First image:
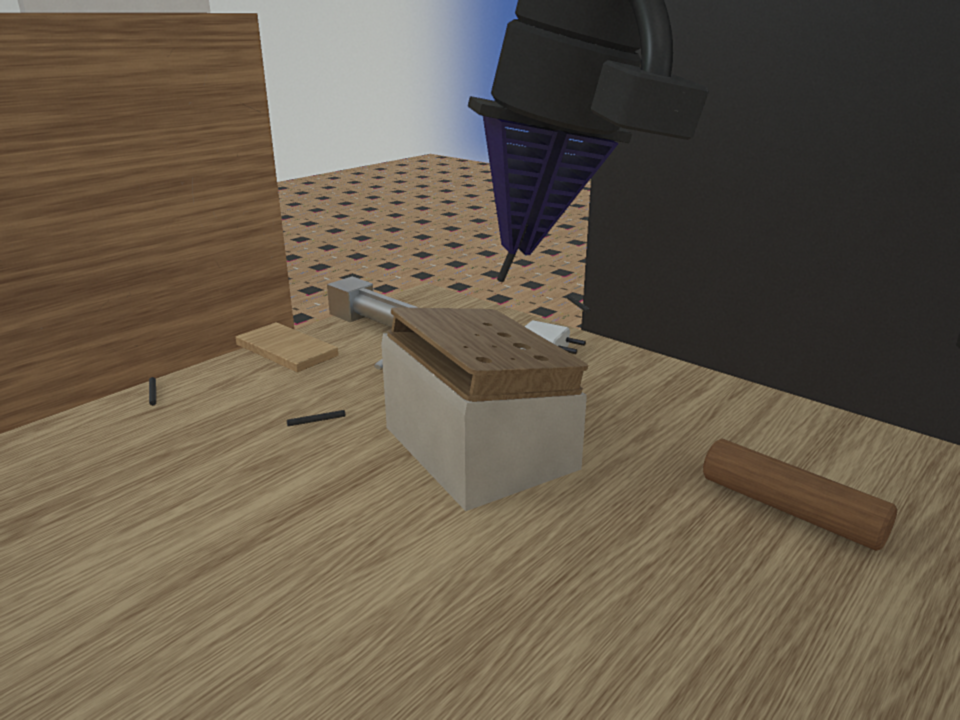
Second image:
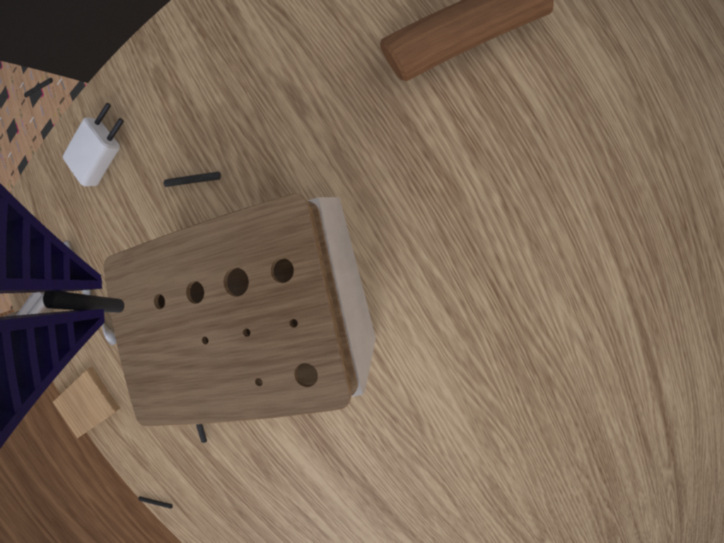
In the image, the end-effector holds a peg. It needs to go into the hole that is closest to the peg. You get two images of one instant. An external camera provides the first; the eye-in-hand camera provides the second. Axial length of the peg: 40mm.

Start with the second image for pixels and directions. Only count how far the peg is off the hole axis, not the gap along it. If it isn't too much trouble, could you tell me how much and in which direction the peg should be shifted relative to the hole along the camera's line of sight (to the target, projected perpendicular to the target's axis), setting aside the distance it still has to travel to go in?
5.7 mm away from the camera
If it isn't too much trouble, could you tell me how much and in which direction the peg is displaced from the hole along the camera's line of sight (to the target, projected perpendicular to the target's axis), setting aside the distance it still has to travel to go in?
5.7 mm toward the camera
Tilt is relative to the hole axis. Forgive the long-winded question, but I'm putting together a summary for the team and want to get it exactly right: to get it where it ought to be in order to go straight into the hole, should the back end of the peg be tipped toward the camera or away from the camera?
Away
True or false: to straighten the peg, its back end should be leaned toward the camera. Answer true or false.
false
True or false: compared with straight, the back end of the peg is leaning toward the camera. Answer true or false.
true
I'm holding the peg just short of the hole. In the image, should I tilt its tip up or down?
Up
